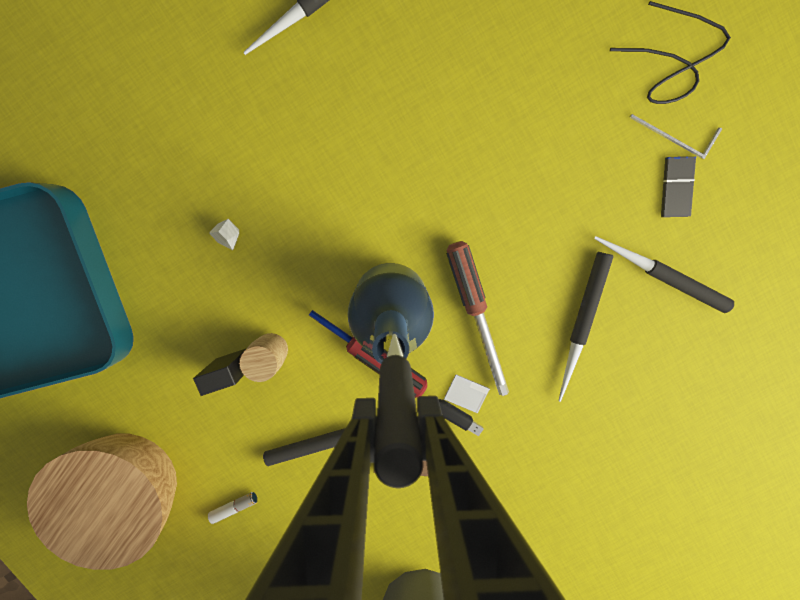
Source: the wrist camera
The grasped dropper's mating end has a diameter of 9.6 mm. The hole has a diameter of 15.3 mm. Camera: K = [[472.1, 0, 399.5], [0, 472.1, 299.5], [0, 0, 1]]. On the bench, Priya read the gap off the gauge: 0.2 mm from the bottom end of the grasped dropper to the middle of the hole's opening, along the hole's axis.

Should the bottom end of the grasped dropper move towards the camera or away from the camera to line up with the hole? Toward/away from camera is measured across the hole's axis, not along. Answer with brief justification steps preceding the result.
Tip at (394, 335), hole at (390, 349)
Gap along the axis ≈ 0.2 mm
Pushed straight in, it lands at (394, 335)
Its miss has a component of 13.6 px towards the camera
Scale that way ≈ 1.82 px/mm
Offset = 13.6 / 1.82 = 7.5 mm
=> Away
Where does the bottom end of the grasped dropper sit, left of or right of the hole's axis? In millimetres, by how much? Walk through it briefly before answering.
Tip at (394, 335), hole at (390, 349)
Gap along the axis ≈ 0.2 mm
Pushed straight in, it lands at (394, 335)
Its miss has a component of 3.8 px right
Scale that way ≈ 1.88 px/mm
Offset = 3.8 / 1.88 = 2.0 mm
=> 2.0 mm right
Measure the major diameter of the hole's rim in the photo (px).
29
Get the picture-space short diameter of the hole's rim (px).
27
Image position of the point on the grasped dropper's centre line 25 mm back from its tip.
(394, 349)
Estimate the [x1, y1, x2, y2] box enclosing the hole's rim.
[376, 335, 405, 363]
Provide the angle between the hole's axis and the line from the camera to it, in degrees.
17
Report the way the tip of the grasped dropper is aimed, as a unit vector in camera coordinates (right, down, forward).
[-0.02, -0.19, 0.98]
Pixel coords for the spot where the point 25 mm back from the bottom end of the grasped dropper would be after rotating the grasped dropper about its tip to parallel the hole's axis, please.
(394, 349)
